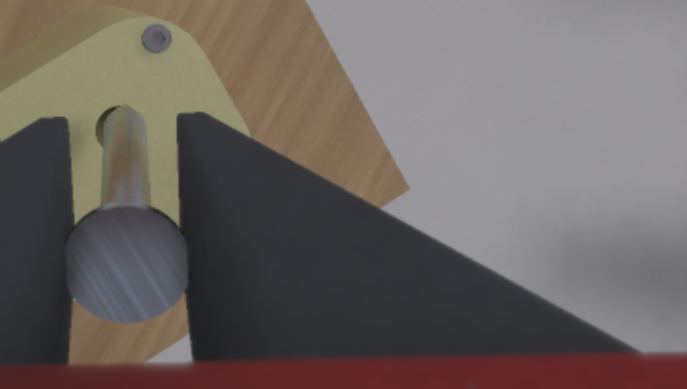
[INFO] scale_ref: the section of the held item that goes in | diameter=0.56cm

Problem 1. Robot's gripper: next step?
Tilt the held item's tail end 10.8° right and 10.6° up in the image, pivoting on its leading end. Shift the held item 2 mm right and 6 mm down in the image. Then slide it straight in.
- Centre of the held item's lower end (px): (124, 106)
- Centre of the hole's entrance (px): (119, 130)
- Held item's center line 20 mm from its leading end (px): (125, 162)
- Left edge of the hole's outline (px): (95, 130)
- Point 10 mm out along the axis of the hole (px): (132, 142)
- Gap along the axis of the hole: 14 mm
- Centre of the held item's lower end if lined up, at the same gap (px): (137, 147)
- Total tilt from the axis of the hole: 15.2°
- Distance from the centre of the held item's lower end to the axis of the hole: 6 mm
